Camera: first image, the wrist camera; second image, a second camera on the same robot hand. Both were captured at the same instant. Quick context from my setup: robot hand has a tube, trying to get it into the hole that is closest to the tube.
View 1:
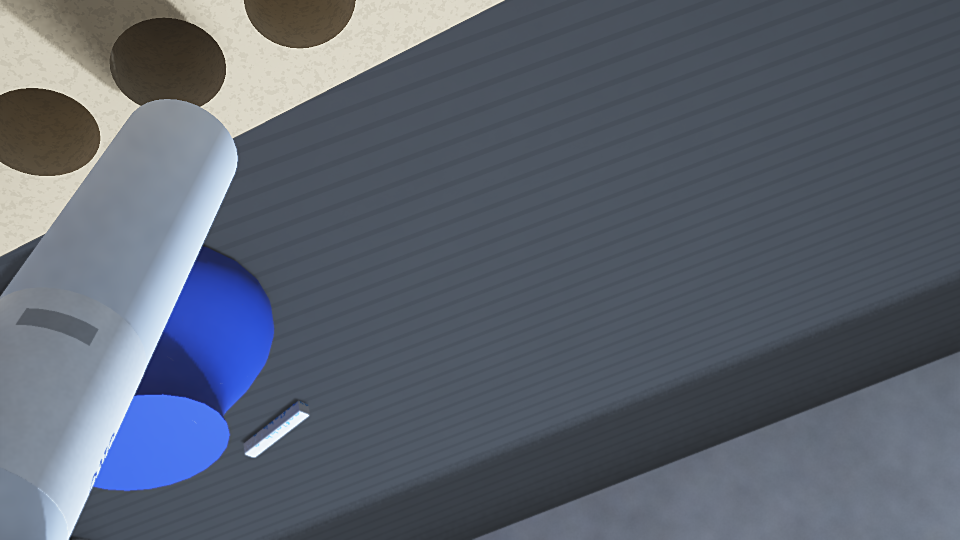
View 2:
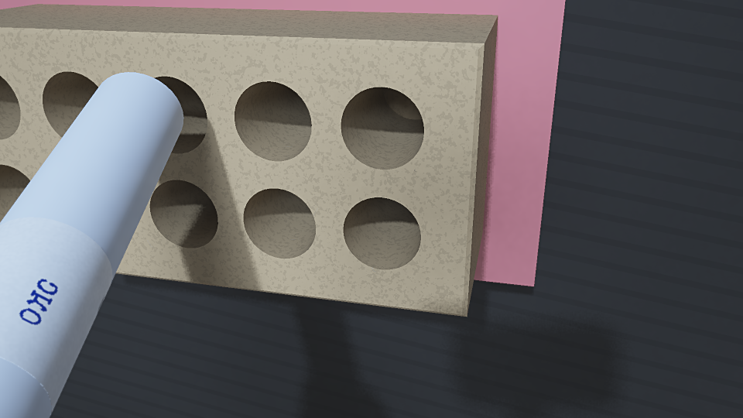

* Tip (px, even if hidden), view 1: (182, 147)
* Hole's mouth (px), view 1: (169, 67)
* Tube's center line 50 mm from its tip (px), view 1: (93, 300)
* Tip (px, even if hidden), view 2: (140, 110)
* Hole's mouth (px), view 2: (170, 115)
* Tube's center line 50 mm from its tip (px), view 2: (71, 228)
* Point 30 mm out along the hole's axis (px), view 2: (112, 145)
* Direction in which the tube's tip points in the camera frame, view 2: [0.01, -0.62, 0.79]
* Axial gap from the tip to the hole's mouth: 19.4 mm
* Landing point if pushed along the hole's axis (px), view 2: (176, 94)
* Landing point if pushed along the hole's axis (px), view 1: (177, 95)
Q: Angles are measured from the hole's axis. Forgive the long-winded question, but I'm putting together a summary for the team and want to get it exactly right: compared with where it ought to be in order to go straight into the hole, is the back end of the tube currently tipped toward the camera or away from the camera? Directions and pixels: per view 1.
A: Toward
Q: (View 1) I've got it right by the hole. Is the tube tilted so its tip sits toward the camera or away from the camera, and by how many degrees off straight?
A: Tip away from the camera, 6°
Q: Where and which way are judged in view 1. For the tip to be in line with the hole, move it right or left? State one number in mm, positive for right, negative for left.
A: -1.2
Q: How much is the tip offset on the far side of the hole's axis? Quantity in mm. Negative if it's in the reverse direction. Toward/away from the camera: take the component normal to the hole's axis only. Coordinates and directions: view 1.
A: +7.2
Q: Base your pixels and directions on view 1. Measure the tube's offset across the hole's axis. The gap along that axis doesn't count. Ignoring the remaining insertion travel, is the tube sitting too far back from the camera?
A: Yes.
